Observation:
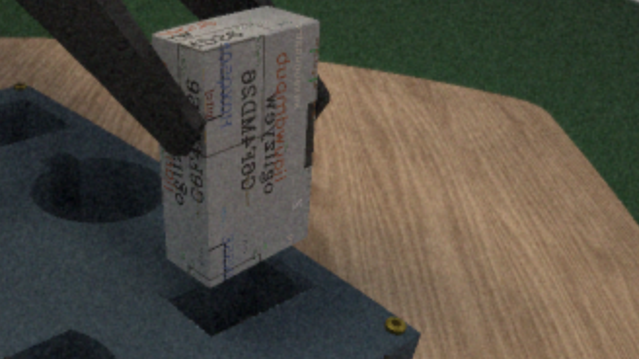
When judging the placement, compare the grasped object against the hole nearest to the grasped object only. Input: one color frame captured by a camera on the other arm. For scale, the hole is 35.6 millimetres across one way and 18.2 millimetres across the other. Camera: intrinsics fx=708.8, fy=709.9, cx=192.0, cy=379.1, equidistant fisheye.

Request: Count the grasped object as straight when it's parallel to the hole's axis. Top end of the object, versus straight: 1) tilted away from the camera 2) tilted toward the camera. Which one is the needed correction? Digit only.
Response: 1

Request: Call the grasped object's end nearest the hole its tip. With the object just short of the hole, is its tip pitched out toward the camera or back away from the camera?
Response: Back away from the camera

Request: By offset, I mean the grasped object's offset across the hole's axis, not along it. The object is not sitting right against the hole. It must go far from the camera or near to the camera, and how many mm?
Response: Near to the camera, by 1 mm.

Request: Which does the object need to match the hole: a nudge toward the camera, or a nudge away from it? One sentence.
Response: It needs a nudge toward the camera.

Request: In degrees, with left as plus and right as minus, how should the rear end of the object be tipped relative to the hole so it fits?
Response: -6°

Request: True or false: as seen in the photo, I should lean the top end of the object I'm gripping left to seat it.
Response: False

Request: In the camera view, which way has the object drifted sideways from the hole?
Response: To the left
